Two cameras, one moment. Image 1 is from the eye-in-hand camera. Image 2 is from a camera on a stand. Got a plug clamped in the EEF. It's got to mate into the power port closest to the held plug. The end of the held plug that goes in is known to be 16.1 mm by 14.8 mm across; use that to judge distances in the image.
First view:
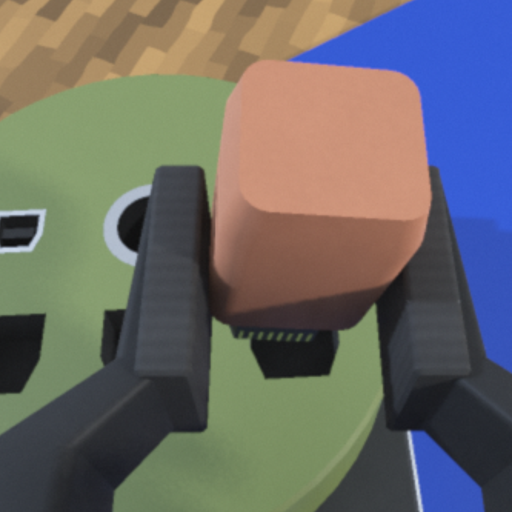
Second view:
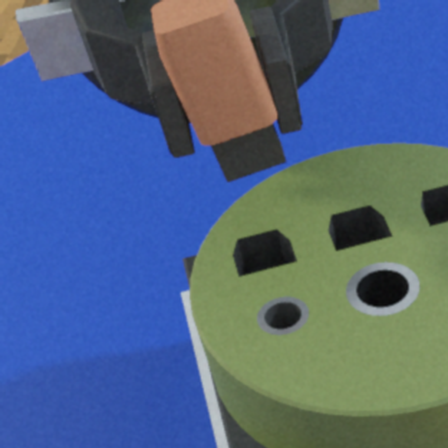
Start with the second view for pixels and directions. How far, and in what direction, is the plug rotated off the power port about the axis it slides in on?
3 degrees clockwise

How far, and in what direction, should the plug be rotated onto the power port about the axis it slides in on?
3 degrees counterclockwise

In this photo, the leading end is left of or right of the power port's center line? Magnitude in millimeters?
Right, 4 mm

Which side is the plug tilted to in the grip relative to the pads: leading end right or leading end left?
Right

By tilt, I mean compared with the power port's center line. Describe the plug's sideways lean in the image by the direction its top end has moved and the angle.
Left, 8°

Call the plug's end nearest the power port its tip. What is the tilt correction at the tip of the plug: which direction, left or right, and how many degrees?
Left, 8°

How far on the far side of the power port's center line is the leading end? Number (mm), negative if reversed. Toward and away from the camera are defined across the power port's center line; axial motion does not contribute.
+4

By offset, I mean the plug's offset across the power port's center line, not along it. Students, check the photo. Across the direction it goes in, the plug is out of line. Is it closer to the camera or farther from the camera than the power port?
Farther

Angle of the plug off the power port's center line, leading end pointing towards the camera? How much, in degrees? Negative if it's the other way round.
+6
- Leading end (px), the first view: (273, 291)
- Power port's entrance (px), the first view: (294, 337)
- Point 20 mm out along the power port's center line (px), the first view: (295, 289)
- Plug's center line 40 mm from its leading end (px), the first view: (326, 155)
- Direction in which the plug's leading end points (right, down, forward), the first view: [-0.14, 0.47, 0.87]
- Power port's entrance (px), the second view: (262, 251)
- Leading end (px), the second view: (253, 158)
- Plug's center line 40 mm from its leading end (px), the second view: (195, 21)
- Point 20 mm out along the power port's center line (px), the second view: (248, 196)
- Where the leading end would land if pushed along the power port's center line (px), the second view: (272, 238)
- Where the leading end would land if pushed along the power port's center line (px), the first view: (275, 361)

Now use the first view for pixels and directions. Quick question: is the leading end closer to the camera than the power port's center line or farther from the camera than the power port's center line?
Closer

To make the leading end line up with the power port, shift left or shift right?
Right

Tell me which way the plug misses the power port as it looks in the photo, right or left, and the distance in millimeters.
Left, 4 millimeters
